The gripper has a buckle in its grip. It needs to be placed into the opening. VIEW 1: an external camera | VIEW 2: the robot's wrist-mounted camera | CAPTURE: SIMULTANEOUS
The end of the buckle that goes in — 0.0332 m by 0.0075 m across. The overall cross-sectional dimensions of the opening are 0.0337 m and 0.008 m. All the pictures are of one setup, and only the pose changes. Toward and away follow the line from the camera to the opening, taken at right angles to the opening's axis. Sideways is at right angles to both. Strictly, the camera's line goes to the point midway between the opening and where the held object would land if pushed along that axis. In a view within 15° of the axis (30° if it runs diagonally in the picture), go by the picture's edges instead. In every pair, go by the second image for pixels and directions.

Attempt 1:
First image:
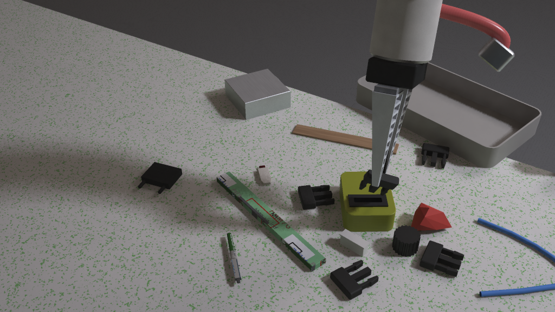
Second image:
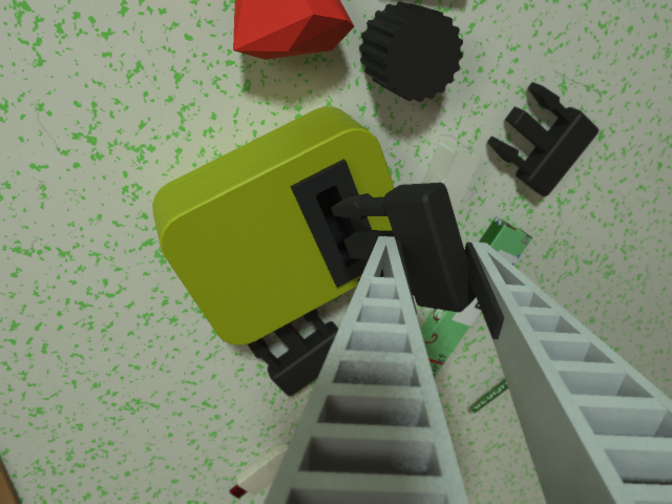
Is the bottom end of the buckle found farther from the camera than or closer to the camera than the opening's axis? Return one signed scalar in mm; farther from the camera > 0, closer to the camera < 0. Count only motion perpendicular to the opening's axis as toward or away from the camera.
-3
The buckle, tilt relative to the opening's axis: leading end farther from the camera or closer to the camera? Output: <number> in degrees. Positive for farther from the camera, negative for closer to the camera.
+5.4
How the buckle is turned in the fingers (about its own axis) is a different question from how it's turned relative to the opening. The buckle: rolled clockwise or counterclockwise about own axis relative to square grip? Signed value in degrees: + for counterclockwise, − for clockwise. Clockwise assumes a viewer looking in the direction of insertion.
+30.0
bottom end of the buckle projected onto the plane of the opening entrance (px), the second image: [336, 222]
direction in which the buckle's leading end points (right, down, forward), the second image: [-0.65, -0.05, 0.76]

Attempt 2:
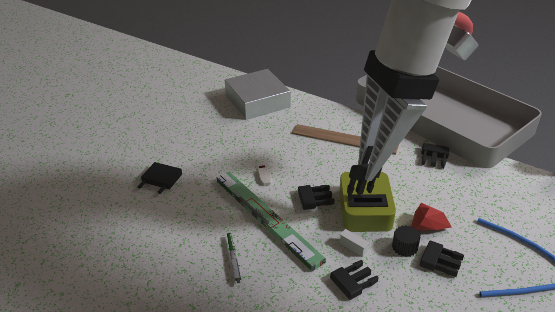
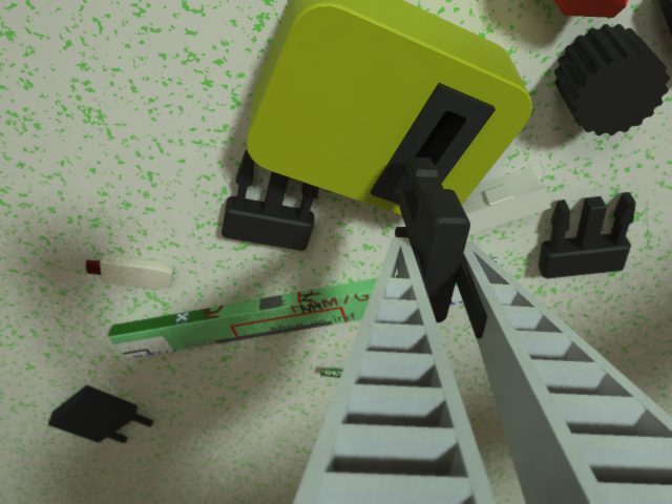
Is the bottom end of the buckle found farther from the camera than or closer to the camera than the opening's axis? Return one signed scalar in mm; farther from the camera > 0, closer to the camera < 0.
+8
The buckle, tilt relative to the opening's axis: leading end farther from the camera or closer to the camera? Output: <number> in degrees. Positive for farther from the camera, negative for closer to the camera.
+6.9
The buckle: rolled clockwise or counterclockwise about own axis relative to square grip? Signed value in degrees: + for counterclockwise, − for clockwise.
+0.5
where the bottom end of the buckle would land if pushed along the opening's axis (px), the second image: [407, 178]
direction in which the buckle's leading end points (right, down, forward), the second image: [-0.09, -0.60, 0.79]

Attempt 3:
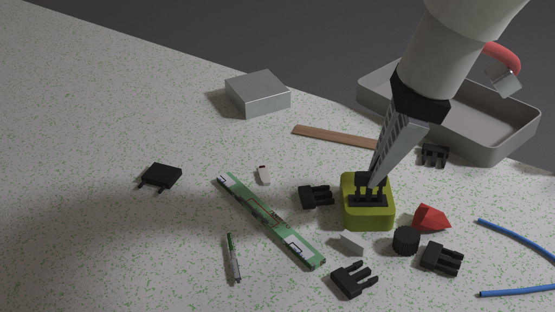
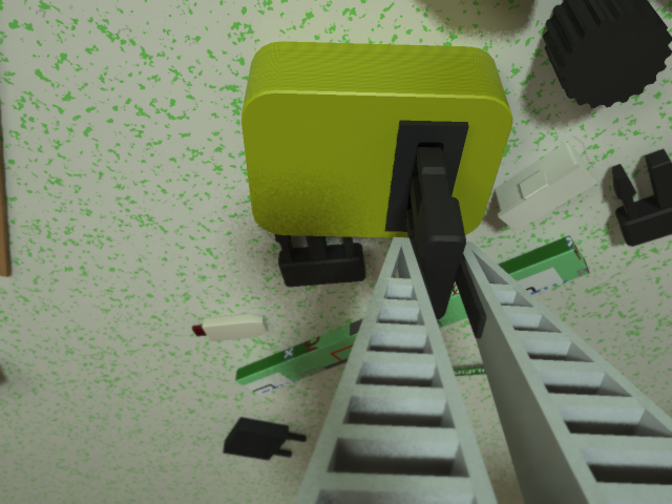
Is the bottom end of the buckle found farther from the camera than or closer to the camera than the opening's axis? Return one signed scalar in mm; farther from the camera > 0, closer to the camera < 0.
0
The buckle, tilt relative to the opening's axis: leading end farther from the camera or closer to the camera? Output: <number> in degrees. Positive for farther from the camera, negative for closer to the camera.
0.0
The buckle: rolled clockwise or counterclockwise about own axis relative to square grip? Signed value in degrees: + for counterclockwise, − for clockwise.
+3.3
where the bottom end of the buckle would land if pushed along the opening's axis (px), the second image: [422, 183]
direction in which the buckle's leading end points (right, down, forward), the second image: [0.01, -0.75, 0.66]

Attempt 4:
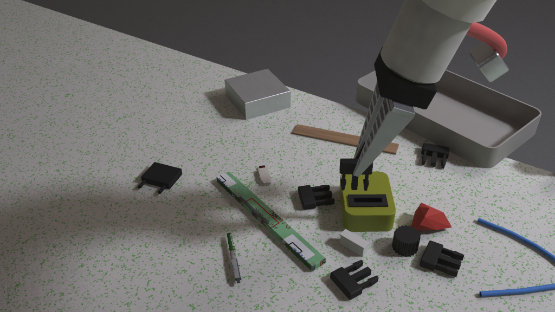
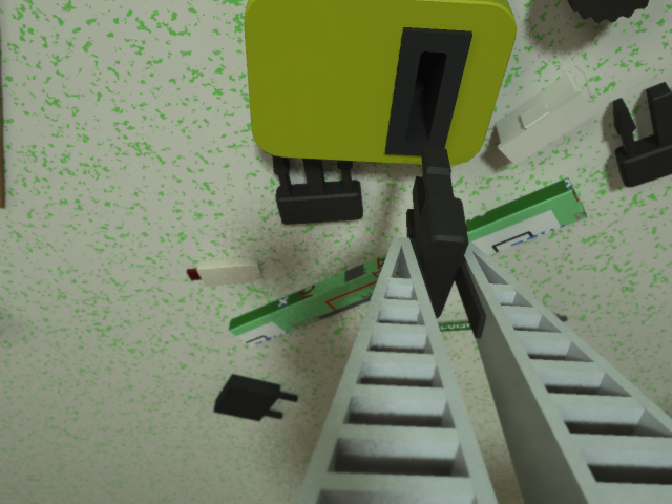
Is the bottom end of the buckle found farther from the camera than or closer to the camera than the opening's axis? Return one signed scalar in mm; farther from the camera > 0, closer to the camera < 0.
+18
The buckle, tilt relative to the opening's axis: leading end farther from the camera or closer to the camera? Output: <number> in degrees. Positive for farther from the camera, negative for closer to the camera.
+0.3
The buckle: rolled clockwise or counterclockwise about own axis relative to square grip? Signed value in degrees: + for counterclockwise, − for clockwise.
0.0
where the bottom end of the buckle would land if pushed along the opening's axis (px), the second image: [420, 145]
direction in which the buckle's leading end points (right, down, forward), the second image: [0.03, -0.75, 0.66]
